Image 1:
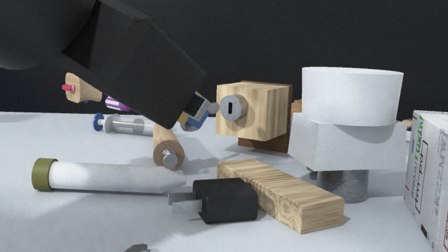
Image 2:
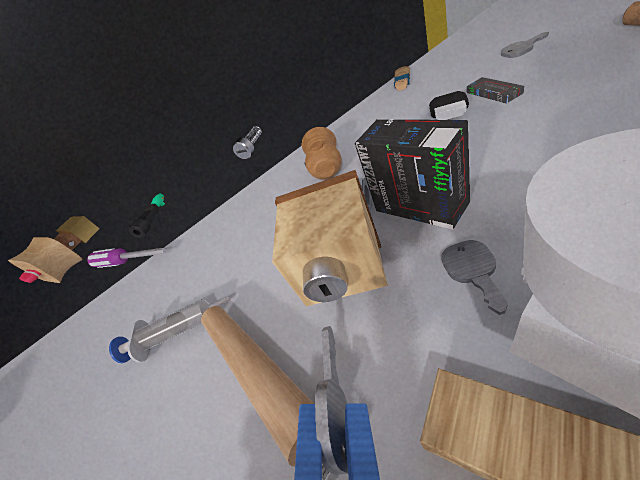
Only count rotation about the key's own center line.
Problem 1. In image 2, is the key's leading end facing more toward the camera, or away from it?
Away
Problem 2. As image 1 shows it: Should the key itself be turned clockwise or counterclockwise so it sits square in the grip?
Clockwise
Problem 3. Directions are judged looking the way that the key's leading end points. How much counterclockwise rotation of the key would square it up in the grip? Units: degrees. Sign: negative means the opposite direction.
-20.3
